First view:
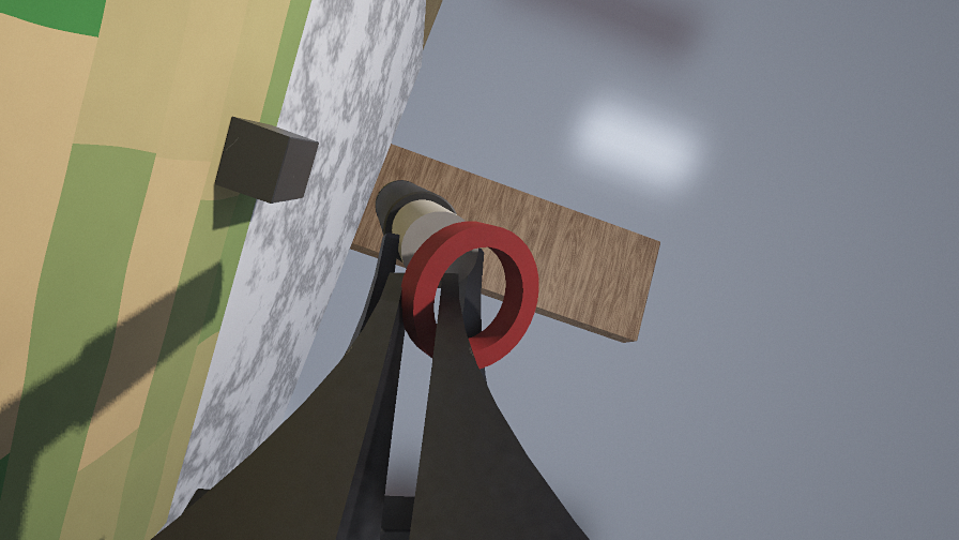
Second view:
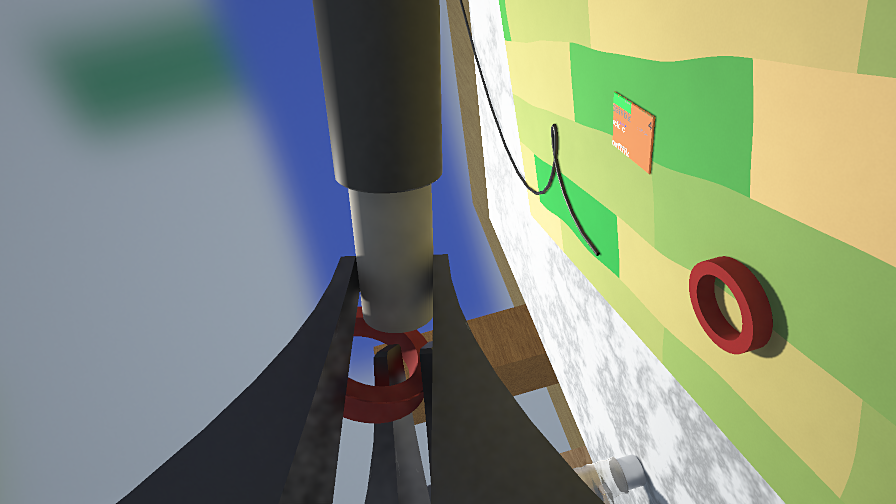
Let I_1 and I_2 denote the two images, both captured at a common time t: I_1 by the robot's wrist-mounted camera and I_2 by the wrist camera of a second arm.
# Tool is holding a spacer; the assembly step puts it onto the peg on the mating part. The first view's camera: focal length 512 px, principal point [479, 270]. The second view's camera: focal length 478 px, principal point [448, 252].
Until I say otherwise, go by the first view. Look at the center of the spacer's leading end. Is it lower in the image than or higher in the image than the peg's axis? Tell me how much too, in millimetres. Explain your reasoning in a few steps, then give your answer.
Leading end at [464, 292], peg at [440, 250]
Gap along the axis ≈ 6.3 mm
Pushed straight on, it lands at [459, 286]
Its miss has a component of 36.7 px toward the bottom of the picture
Scale that way ≈ 3.79 px/mm
Offset = 36.7 / 3.79 = 9.7 mm
=> lower, 9.7 mm
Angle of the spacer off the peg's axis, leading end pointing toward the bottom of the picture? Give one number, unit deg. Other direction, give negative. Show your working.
Leading end at [464, 292]
10 mm back along its center line: [486, 302]
If it were straight, that would be at [472, 302]
The difference has a component of 1.4 px toward the bottom of the picture
At about 4.15 px/mm, that's 1.4 / 4.15 = 0.3 mm
Its tail end leans asin(0.3 / 10) = 2° that way, so its leading end points toward the top of the picture
=> -2
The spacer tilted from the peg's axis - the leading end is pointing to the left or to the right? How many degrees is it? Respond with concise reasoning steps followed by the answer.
Leading end at [464, 292]
10 mm back along its center line: [486, 302]
If it were straight, that would be at [472, 302]
The difference has a component of 14.7 px to the right
At about 4.2 px/mm, that's 14.7 / 4.2 = 3.5 mm
Its tail end leans asin(3.5 / 10) = 20° that way, so its leading end points to the left
=> left, 20°
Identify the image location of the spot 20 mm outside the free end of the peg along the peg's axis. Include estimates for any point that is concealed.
[454, 265]
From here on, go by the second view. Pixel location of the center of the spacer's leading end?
[372, 349]
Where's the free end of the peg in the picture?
[399, 310]
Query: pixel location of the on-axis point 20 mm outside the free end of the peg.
[403, 366]
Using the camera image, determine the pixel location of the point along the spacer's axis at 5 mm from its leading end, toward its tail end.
[367, 362]
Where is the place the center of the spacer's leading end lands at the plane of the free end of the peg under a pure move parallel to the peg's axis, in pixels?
[370, 330]
